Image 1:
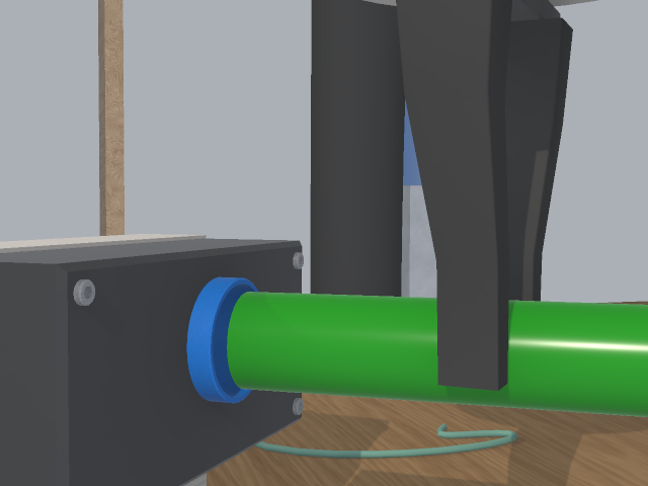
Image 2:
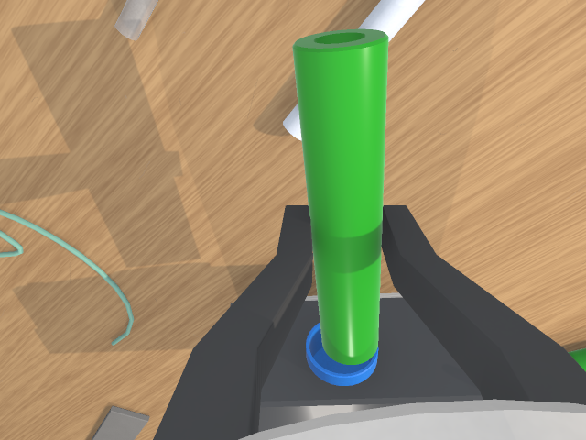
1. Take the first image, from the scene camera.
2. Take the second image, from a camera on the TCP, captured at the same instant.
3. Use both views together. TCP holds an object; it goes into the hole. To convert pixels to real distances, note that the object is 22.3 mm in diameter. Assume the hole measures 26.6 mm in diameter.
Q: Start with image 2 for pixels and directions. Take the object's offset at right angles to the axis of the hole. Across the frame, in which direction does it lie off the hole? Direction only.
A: right
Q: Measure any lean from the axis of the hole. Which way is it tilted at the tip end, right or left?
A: right
